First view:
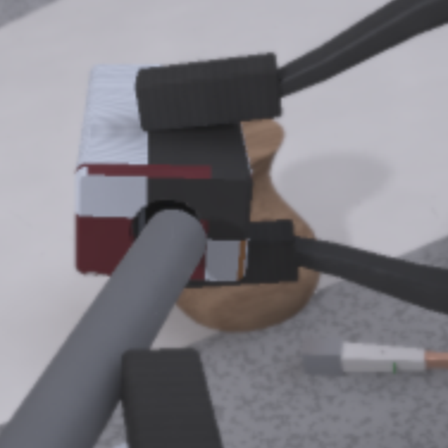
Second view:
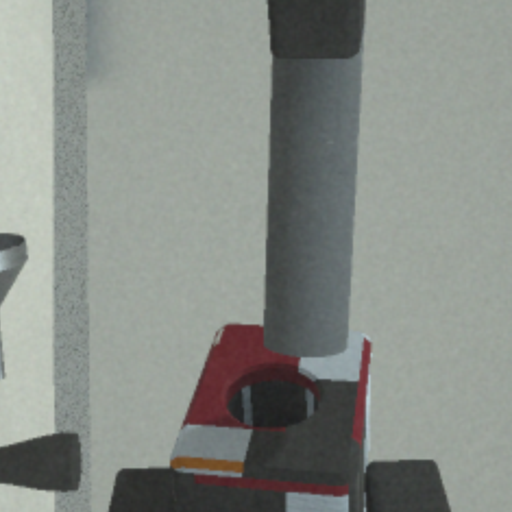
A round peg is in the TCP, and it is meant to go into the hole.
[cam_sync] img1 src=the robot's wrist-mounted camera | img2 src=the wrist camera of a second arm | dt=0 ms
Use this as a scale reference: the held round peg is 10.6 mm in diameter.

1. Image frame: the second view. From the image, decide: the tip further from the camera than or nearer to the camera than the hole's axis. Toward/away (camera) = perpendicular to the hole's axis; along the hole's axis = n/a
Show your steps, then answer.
The second view: tip at (305, 344), hole at (272, 393)
The first view: tip at (176, 237), hole at (167, 231)
Let g be the gap along the axis, d the offset away from the second view's camera, and s the offset to the right in the second view
s ≈ 4.5 mm
In the second view it looks 5.9 mm out along the axis: 0.78 g + 0.63 d - 0.02 s = 5.9
In the first view it looks 1.5 mm across the axis (right is positive): -1.0 d - 0.1 s = 1.5
Solving: g = 9.3 mm, d = -2.0 mm
=> nearer
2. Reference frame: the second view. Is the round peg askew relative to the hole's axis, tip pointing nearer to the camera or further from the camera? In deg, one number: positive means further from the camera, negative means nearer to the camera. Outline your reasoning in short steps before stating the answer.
If it were straight, the round peg would be seen about 54° from end-on
It's seen about 73° from end-on
Its back end leans 73 - 54 = 19° further from the camera, so its tip points nearer to the camera
=> -19
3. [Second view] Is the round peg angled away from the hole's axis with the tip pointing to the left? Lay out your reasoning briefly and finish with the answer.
Tip at (305, 344)
30 mm back along its center line: (315, 100)
If it were straight, that would be at (299, 117)
The difference has a component of 19.5 px to the right
At about 8.9 px/mm, that's 19.5 / 8.9 = 2.2 mm
Its back end leans asin(2.2 / 30) = 4° that way, so its tip points to the left
=> yes
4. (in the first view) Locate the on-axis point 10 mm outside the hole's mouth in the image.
(168, 262)
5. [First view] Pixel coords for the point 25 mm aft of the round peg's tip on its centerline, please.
(125, 317)
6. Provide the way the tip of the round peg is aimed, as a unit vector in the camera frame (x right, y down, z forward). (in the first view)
[0.43, -0.38, 0.82]
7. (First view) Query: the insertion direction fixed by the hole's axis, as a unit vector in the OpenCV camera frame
[0.11, -0.43, 0.89]
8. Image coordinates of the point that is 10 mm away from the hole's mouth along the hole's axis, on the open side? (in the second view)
(269, 332)
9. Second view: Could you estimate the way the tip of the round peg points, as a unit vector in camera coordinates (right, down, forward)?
[-0.03, 0.98, 0.22]
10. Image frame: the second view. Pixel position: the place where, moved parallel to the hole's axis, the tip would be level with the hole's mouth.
(306, 402)
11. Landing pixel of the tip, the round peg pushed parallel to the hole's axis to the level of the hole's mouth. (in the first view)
(175, 209)
